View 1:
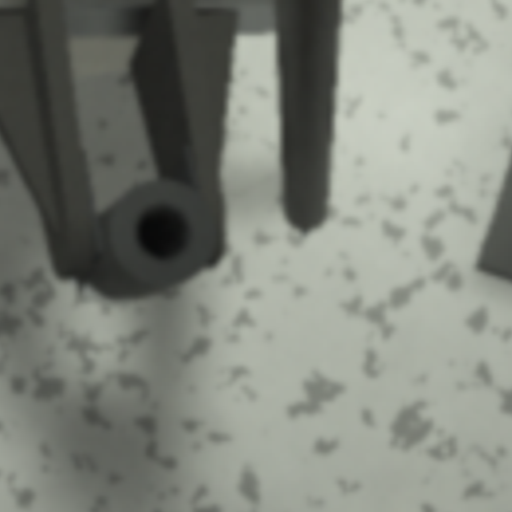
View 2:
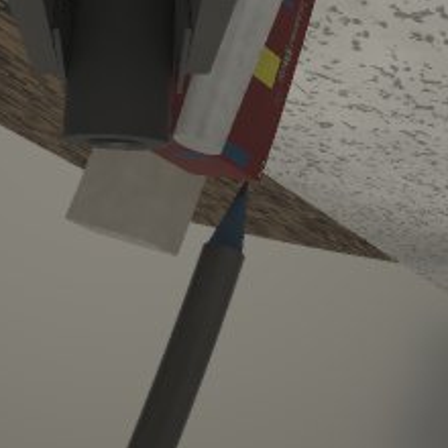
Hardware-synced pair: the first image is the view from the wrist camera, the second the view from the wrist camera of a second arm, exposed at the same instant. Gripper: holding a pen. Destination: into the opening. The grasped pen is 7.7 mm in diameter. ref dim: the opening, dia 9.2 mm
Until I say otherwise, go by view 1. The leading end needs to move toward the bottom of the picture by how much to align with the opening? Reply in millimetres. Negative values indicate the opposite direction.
-10.7

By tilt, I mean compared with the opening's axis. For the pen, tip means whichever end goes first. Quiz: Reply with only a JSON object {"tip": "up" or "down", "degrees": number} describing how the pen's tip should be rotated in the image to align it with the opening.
{"tip": "up", "degrees": 17}

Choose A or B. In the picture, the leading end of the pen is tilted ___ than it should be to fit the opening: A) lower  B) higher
A

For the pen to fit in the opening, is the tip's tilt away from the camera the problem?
Yes

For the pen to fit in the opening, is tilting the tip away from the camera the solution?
No

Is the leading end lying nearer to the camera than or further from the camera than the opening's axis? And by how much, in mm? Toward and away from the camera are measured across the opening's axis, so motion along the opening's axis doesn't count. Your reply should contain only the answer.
further, 21.8 mm

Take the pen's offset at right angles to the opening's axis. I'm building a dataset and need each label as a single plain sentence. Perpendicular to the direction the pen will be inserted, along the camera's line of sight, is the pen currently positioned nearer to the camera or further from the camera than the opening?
It is positioned further from the camera.
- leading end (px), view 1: [305, 233]
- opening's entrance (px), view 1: [163, 232]
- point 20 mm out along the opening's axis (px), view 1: [192, 216]
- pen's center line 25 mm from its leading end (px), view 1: [306, 187]
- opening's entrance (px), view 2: [115, 142]
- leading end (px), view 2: [246, 181]
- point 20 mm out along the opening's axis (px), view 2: [108, 256]
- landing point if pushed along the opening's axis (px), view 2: [247, 151]
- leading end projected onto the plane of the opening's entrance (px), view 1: [294, 237]
